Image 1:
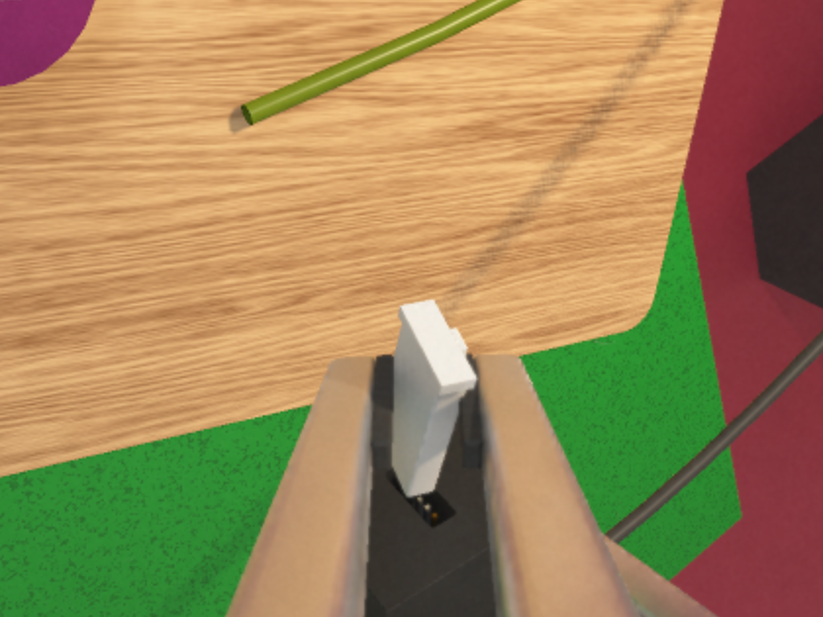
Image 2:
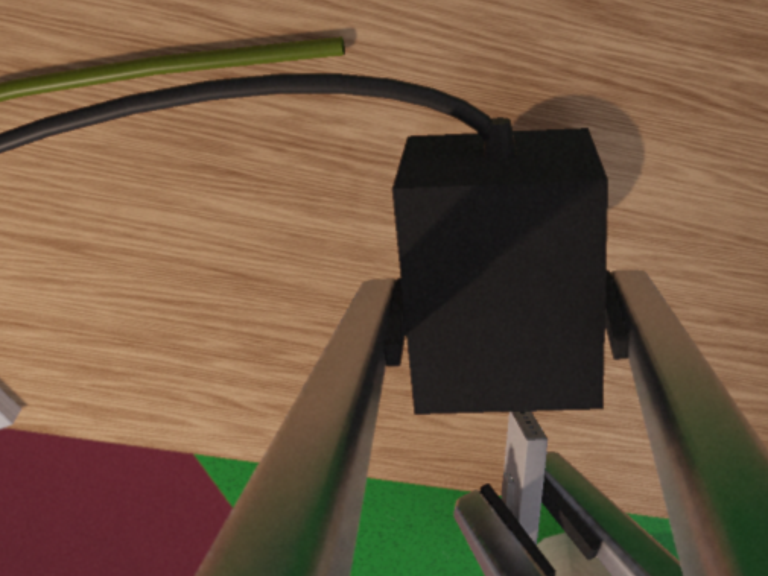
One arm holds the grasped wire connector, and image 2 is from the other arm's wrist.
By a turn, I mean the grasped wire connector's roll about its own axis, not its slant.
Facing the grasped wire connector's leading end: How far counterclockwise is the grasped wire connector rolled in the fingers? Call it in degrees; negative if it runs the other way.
-22
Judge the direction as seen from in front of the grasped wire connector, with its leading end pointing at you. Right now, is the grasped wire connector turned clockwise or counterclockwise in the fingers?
Clockwise
